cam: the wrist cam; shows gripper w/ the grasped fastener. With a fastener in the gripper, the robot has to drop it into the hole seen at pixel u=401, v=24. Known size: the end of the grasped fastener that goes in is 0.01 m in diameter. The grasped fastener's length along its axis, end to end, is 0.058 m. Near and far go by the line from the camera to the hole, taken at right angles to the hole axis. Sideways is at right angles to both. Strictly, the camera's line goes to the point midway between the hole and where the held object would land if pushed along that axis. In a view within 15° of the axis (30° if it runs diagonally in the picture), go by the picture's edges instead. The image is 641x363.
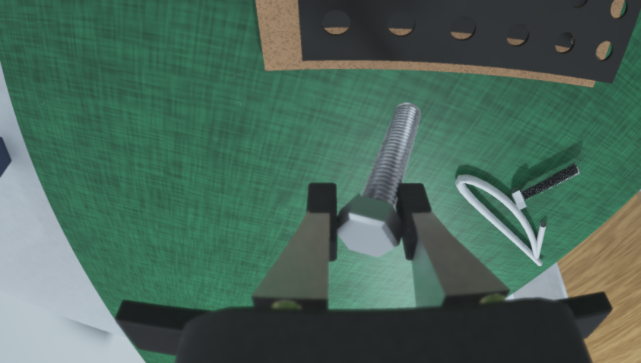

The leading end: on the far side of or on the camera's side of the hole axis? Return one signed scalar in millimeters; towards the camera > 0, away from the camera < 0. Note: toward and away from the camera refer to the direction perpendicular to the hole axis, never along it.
-24.1
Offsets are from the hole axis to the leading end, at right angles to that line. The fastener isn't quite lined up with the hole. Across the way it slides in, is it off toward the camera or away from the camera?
away
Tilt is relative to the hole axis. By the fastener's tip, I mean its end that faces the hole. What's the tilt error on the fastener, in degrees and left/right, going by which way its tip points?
18° right
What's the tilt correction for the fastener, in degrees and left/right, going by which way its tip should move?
18° left
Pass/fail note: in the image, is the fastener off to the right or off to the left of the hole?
Off to the left
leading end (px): (408, 112)
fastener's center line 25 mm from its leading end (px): (393, 156)
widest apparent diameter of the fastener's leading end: 26 px
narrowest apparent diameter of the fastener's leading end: 21 px
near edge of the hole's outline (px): (397, 11)
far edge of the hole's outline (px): (405, 36)
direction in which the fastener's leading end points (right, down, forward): [0.36, -0.69, 0.63]
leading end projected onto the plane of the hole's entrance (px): (399, 80)
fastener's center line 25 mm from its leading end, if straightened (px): (419, 159)
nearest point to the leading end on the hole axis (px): (413, 50)
